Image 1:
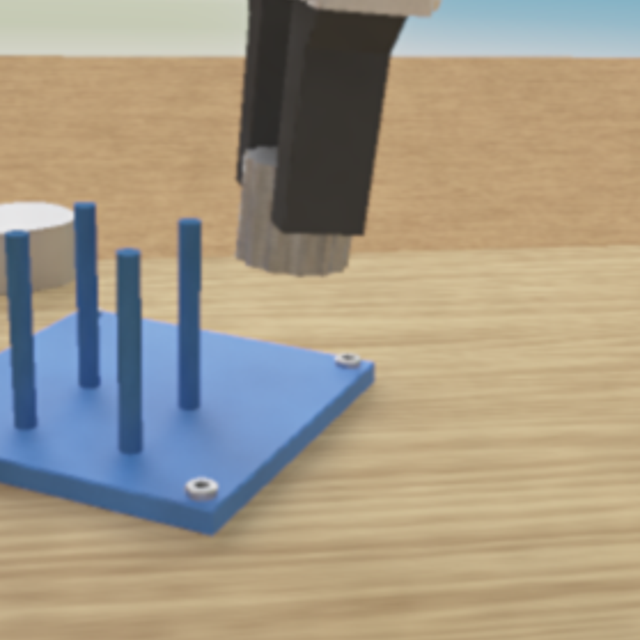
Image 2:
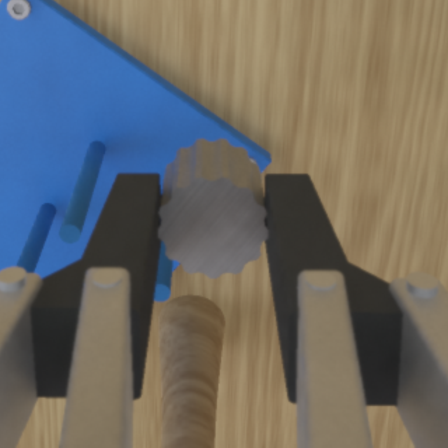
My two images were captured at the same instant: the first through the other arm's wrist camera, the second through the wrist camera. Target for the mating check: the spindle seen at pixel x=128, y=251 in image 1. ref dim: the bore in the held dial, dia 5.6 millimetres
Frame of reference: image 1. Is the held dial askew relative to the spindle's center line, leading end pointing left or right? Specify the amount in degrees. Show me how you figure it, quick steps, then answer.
Leading end at [291, 260]
10 mm back along its center line: [296, 211]
If it were straight, that would be at [293, 211]
The difference has a component of 3.6 px right
At about 5.04 px/mm, that's 3.6 / 5.04 = 0.7 mm
Its rear end leans asin(0.7 / 10) = 4° that way, so its leading end points left
Final answer: left, 4°
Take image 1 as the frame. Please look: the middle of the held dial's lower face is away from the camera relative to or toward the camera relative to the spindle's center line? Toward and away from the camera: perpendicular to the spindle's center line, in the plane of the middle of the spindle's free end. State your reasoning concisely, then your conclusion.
Image 1: leading end at [291, 260], spindle at [128, 251]
Image 2: leading end at [212, 183], spindle at [159, 293]
Let g be the gap along the axis, d the offset away from image 1's camera, and s the offset to the right in image 1
s ≈ 33.0 mm
In image 1 it looks -1.7 mm out along the axis: 0.96 g + 0.29 d - 0.02 s = -1.7
In image 2 it looks 9.6 mm across the axis (right is positive): -1.0 d + 0.08 s = 9.6
Solving: g = 1.0 mm, d = -7.0 mm
Final answer: toward
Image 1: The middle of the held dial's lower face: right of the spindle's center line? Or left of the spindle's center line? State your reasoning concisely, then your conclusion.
Leading end at [291, 260], spindle at [128, 251]
Gap along the axis ≈ 1.0 mm
Pushed straight on, it lands at [291, 264]
Its miss has a component of 163.1 px right
Scale that way ≈ 4.94 px/mm
Offset = 163.1 / 4.94 = 33.0 mm
Final answer: right
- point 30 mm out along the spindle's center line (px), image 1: [126, 104]
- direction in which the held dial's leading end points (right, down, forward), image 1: [-0.10, 0.92, 0.37]
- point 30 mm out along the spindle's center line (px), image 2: [150, 388]
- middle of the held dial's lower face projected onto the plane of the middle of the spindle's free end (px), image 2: [212, 181]
